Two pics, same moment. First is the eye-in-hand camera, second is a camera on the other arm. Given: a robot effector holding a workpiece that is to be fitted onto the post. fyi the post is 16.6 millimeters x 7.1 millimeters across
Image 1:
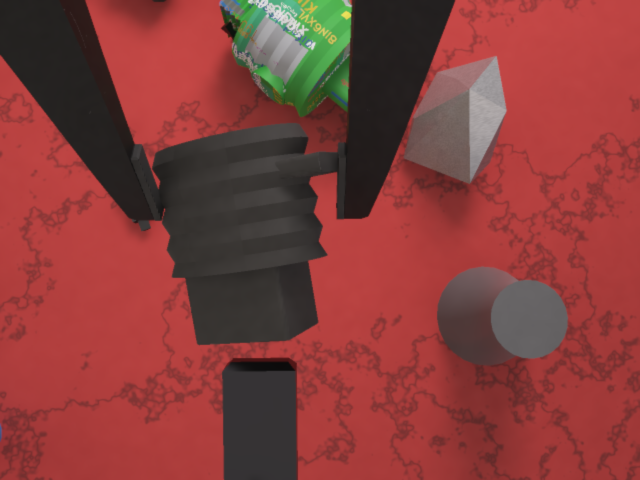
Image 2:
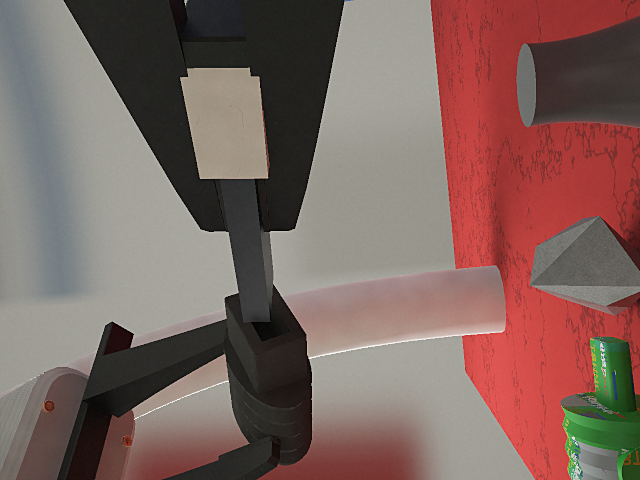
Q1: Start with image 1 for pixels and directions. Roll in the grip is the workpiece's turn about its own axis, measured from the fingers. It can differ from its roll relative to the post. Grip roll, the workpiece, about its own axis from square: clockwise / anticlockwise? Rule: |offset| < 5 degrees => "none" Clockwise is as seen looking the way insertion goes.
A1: clockwise
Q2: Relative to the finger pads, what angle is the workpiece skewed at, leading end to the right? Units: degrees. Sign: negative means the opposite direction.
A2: 9
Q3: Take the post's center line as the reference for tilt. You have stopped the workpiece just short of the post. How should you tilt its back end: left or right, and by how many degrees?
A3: Right, 9°
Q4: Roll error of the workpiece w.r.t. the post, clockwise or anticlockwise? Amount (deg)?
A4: clockwise, 26 degrees
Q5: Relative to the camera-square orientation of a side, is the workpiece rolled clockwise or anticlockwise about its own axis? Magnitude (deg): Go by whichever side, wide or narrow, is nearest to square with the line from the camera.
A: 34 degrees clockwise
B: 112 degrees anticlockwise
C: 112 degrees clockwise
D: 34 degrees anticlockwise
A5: A
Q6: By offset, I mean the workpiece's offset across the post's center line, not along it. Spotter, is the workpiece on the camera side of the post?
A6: No
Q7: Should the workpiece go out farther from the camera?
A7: No
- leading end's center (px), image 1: (258, 334)
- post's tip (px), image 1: (260, 359)
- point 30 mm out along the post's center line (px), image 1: (258, 230)
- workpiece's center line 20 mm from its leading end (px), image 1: (243, 249)
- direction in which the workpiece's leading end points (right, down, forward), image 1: [0.16, 0.99, 0.06]
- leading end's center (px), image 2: (263, 315)
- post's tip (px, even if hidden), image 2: (259, 301)
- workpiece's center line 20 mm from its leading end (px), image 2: (267, 364)
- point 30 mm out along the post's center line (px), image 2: (267, 362)
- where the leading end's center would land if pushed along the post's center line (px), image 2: (262, 302)
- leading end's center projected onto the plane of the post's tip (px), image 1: (258, 358)
